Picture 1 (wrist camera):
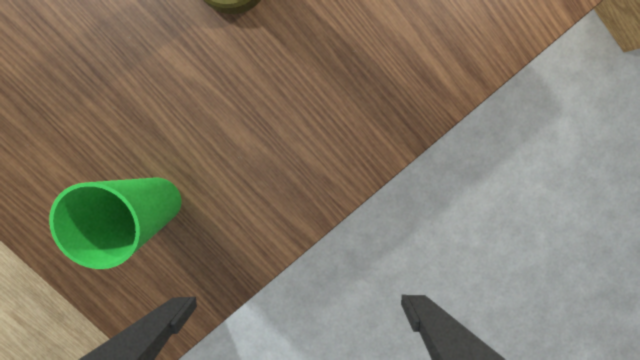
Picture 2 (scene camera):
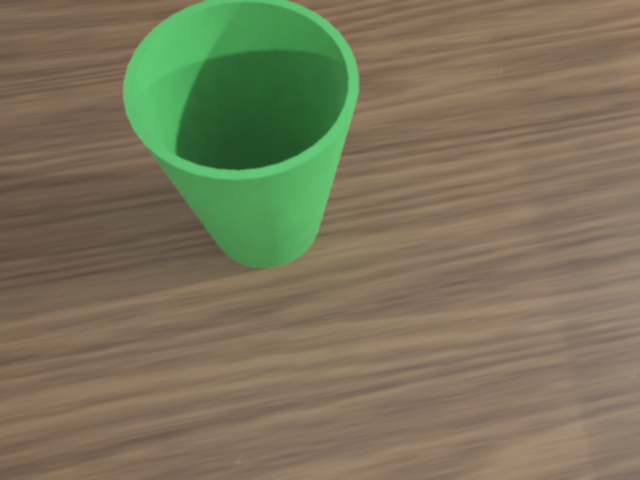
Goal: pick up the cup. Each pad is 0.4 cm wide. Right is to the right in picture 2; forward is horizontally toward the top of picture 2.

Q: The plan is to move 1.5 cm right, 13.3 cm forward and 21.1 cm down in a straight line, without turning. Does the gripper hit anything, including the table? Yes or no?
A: Yes
